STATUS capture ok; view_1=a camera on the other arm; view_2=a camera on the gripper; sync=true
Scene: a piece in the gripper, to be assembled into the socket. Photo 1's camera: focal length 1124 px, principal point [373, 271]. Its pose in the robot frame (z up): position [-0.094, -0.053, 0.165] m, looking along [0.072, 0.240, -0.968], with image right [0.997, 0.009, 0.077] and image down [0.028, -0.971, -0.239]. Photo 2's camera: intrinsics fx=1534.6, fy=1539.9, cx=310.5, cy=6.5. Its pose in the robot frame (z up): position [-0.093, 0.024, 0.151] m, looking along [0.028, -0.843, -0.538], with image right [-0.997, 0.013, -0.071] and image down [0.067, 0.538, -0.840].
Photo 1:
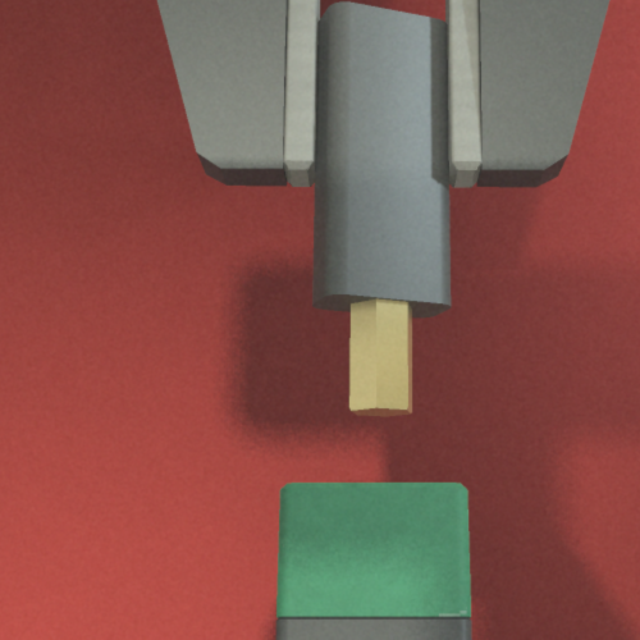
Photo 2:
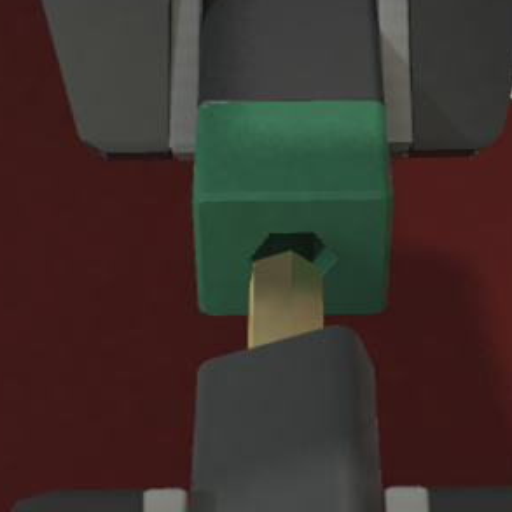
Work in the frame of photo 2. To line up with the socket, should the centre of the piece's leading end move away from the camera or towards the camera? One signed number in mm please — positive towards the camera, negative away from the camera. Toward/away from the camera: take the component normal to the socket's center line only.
-4
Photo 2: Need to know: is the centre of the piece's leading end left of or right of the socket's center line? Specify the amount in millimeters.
0 mm
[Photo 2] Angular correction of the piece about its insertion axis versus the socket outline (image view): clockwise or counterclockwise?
clockwise
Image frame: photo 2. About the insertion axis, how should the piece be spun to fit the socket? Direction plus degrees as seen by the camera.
CW 20.8°
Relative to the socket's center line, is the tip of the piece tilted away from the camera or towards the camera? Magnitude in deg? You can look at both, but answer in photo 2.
away, 5.9 deg
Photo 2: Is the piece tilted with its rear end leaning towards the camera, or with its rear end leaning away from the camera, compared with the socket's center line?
towards
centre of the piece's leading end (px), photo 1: [381, 412]
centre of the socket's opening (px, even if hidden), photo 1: [373, 496]
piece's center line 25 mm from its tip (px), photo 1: [382, 75]
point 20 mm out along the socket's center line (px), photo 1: [373, 234]
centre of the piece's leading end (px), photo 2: [285, 277]
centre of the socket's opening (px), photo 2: [292, 259]
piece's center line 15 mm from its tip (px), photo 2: [286, 483]
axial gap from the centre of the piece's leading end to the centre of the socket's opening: 5 mm
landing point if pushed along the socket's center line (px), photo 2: [284, 214]
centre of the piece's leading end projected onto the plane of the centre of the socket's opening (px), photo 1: [381, 486]
